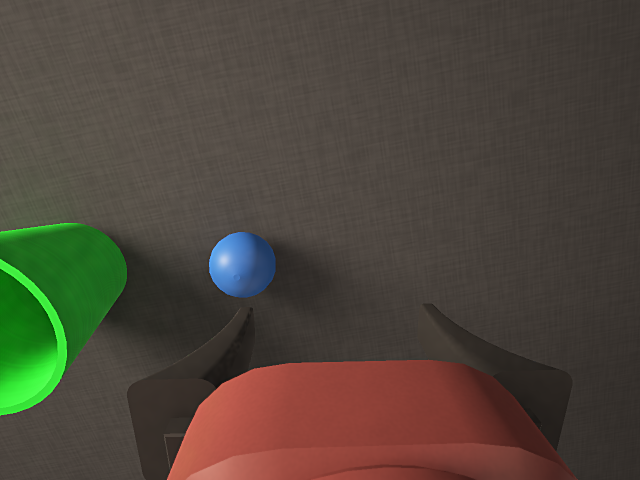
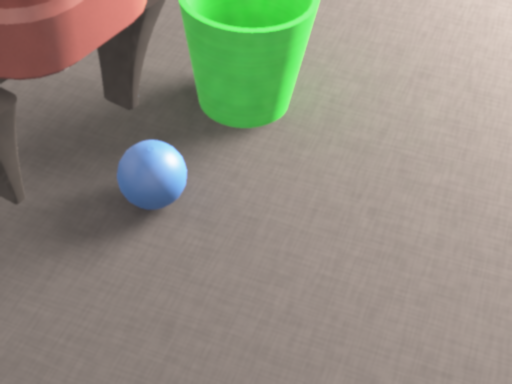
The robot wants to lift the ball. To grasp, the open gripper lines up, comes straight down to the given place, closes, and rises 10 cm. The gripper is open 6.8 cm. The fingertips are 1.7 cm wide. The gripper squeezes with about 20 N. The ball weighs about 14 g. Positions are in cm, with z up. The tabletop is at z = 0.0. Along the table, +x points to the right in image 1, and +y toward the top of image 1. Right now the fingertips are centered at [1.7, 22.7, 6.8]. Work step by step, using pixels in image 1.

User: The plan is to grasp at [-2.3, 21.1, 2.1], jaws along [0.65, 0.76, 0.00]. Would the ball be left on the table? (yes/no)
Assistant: Open fingertips: [222, 346] and [297, 260]
Their height above the table: 2.1 cm
Way in: clear.
The fingers overlap it by 0.9 cm from their tips.
They only catch its edge, so the first finger pushes it aside.
Answer: yes
